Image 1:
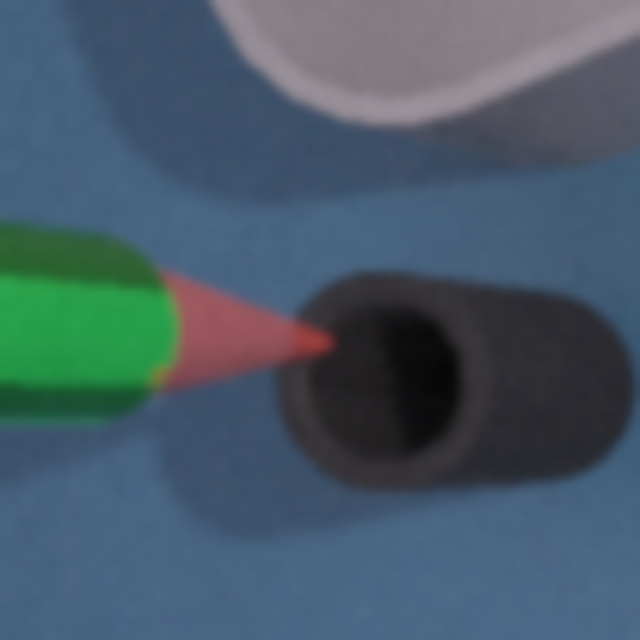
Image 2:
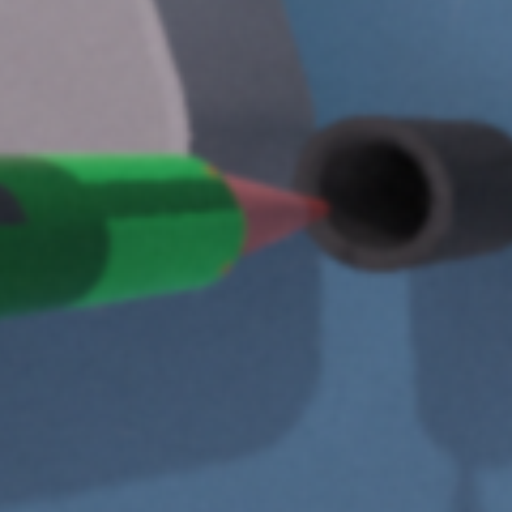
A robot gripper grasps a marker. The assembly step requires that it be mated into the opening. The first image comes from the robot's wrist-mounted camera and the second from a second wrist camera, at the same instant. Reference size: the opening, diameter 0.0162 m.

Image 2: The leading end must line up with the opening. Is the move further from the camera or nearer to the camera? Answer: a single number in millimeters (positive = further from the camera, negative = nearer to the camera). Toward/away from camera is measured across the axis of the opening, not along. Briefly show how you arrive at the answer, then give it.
Image 2: leading end at (323, 209), opening at (371, 195)
Image 1: leading end at (323, 343), opening at (380, 381)
Let g be the gap along the axis, d the offset away from image 2's camera, and s the offset downward in image 2
s ≈ 1.4 mm
In image 2 it looks 6.2 mm out along the axis: 0.42 g + 0.91 d - 0.01 s = 6.2
In image 1 it looks -3.6 mm across the axis (down is positive): -0.95 d + 0.3 s = -3.6
Solving: g = 5.6 mm, d = 4.2 mm
Answer: -4.2
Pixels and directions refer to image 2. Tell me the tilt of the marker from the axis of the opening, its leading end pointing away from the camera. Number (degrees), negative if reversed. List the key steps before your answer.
Leading end at (323, 209)
50 mm back along its center line: (85, 229)
If it were straight, that would be at (85, 229)
The difference has a component of 0.0 px further from the camera
At about 9.72 px/mm, that's 0.0 / 9.72 = 0.0 mm
Its rear end leans asin(0.0 / 50) = 0° that way
Answer: 0
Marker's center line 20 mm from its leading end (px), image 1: (195, 335)
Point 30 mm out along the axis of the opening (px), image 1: (193, 375)
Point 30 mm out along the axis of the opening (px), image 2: (257, 203)
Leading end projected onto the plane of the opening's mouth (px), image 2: (344, 207)
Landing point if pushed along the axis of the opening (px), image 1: (355, 345)
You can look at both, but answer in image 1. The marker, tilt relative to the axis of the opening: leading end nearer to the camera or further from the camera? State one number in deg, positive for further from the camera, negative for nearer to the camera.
0
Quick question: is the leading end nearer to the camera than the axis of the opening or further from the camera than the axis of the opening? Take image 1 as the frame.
Further
